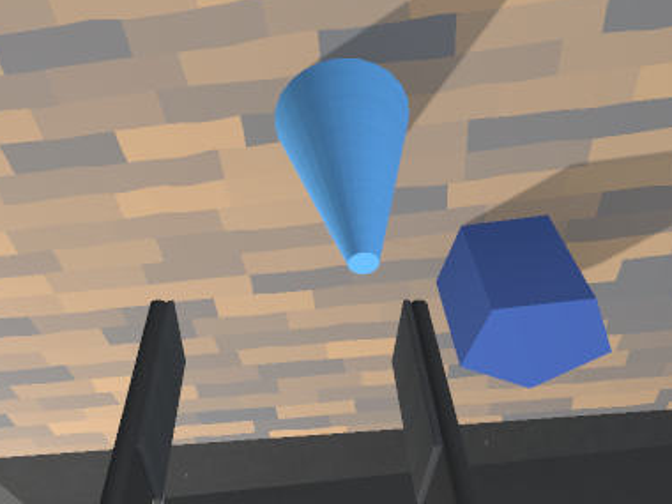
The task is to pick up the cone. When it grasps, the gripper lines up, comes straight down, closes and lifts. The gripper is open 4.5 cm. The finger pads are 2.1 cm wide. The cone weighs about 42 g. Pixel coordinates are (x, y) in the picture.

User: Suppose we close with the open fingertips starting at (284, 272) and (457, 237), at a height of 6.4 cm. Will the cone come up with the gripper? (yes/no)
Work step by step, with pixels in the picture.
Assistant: Way in: clear.
The fingers overlap it by 0.4 cm from their tips.
Width at the pads: 0.9 cm
Once gripped, the pads press on it about 15° from head-on.
Weight: about 42 g
Center of mass: (346, 152), 0.0 cm horizontally from the middle of where it's gripped
The pads can hold that.
Answer: yes
